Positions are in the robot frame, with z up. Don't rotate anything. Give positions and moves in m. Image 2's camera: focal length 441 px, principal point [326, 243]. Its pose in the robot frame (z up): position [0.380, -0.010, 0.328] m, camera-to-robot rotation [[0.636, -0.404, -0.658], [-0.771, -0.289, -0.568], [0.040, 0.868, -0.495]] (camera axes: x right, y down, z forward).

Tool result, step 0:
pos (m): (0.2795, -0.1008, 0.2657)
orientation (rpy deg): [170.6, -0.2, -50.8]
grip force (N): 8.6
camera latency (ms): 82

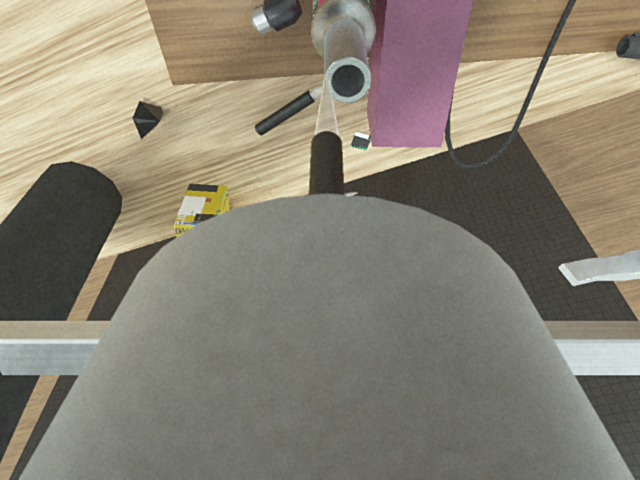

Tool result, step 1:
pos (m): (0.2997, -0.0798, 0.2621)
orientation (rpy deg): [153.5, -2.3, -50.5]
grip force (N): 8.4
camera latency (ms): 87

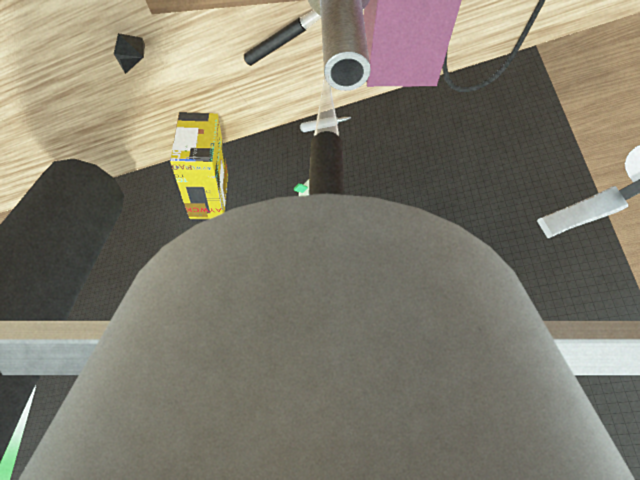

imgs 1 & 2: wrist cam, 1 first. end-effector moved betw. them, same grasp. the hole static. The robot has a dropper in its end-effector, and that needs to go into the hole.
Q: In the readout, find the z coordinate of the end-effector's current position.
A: 0.2621
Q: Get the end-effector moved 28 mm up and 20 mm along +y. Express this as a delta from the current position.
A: (0.0000, 0.0200, 0.0280)
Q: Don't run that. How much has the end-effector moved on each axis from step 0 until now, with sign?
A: (0.0202, 0.0210, -0.0036)
